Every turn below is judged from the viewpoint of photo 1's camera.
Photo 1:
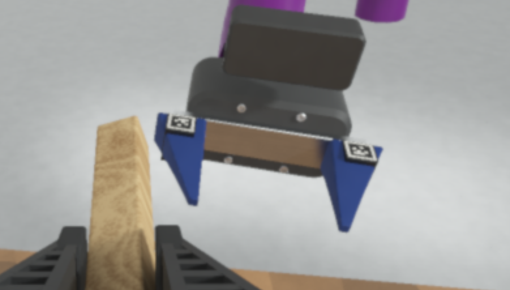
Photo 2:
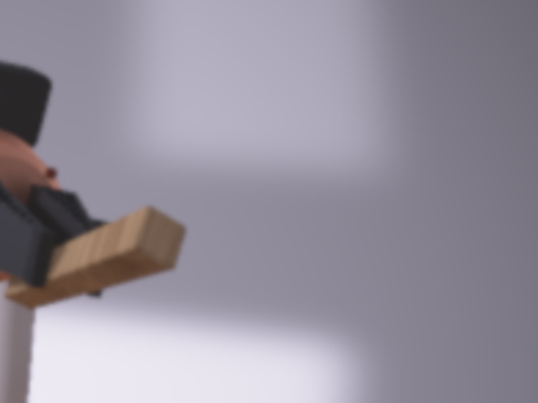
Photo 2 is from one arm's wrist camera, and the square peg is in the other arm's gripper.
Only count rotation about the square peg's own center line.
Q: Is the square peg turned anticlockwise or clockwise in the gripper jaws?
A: Anticlockwise
